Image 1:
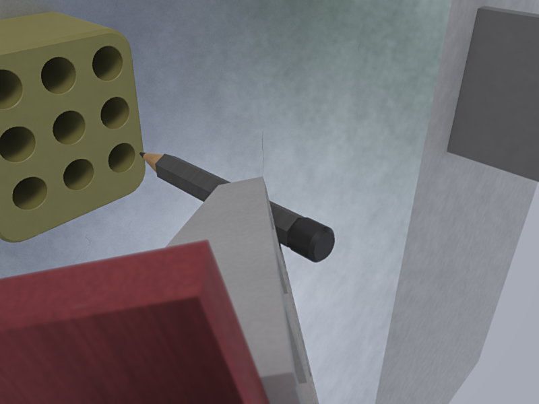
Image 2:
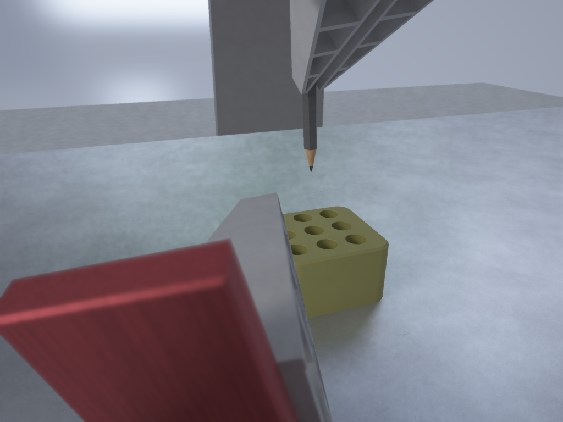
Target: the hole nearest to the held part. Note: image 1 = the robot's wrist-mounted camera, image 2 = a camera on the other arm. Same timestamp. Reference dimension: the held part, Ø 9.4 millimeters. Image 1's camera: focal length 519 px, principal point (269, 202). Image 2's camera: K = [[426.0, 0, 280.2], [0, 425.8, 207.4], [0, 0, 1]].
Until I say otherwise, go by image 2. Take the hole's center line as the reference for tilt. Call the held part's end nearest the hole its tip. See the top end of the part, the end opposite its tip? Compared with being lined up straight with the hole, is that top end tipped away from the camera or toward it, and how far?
Toward the camera, 7.9 degrees.

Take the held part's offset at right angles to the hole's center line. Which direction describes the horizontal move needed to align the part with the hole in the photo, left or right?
Right

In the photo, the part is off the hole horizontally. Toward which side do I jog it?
The right side

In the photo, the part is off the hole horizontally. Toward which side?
The left side

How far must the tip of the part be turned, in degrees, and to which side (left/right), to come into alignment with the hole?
2.7 degrees, left

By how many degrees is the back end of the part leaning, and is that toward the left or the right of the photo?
2.7°, toward the left.

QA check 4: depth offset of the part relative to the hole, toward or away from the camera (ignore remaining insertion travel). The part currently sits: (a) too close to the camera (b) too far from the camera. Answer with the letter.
b

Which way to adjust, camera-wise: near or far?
Near.

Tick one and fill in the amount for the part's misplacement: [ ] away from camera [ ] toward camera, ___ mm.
Away from camera, 1.8 mm
